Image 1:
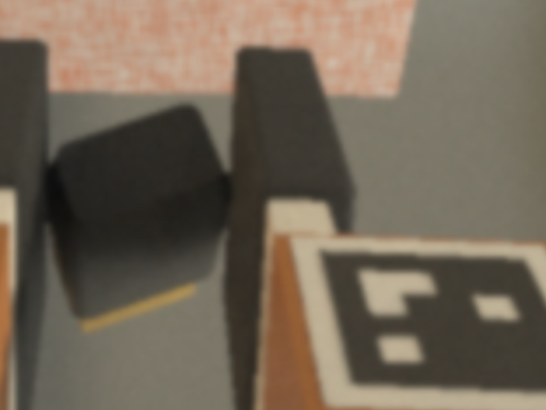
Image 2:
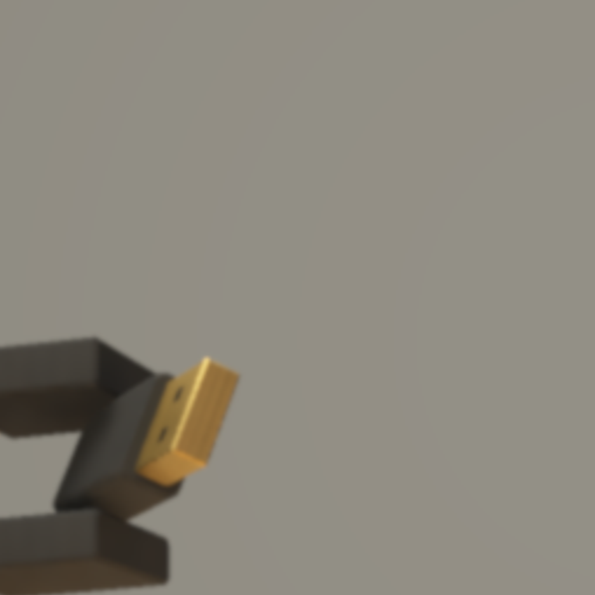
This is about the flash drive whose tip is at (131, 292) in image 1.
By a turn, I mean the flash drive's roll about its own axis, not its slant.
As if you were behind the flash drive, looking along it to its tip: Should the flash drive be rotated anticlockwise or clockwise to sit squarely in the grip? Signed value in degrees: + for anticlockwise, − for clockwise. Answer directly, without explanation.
-21
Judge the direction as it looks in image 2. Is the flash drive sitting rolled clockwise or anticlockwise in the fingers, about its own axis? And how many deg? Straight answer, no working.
21 degrees clockwise
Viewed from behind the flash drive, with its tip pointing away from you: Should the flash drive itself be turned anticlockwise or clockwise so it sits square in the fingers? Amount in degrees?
21 degrees clockwise
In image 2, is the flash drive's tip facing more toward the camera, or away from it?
Toward
